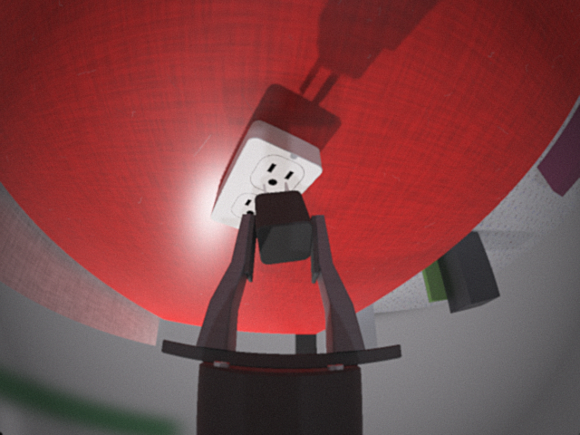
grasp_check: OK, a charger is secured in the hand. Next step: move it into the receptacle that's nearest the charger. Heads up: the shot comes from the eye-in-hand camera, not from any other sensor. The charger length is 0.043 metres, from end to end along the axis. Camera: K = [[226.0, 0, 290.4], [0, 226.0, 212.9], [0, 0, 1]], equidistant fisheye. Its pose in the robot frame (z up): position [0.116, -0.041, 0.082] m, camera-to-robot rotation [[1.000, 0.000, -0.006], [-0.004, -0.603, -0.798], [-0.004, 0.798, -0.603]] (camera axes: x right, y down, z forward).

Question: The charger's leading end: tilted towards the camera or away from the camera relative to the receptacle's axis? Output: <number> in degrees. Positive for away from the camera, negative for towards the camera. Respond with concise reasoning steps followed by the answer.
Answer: If it were straight, the charger would be seen about 48° from end-on
It's seen about 33° from end-on
Its tail end leans 48 - 33 = 15° towards the camera, so its leading end points away from the camera
Answer: 15
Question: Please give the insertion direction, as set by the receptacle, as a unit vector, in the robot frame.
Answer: [0.00, 0.00, -1.00]
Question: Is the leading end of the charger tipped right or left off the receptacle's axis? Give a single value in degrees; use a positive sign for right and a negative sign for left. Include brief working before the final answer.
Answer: Leading end at (275, 194)
30 mm back along its center line: (281, 226)
If it were straight, that would be at (272, 236)
The difference has a component of 8.2 px right
At about 1.94 px/mm, that's 8.2 / 1.94 = 4.2 mm
Its tail end leans asin(4.2 / 30) = 8° that way, so its leading end points left
Answer: -8
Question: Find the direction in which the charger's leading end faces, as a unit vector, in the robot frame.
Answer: [-0.17, -0.26, -0.95]
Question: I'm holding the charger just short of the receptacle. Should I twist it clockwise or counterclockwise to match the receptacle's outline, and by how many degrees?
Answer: Clockwise, 29 degrees.
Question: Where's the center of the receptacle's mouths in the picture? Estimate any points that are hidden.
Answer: (276, 176)
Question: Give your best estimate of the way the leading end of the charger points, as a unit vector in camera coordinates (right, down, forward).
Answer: [-0.16, -0.61, 0.78]
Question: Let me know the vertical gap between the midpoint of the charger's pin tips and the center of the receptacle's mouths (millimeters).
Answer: 15.4
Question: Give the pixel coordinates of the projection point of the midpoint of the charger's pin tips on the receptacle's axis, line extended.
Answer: (275, 194)
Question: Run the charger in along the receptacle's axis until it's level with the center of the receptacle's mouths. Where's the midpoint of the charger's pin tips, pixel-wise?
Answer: (276, 176)
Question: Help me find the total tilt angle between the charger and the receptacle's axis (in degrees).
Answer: 18
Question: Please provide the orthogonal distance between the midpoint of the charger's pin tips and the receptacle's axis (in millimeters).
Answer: 0.1
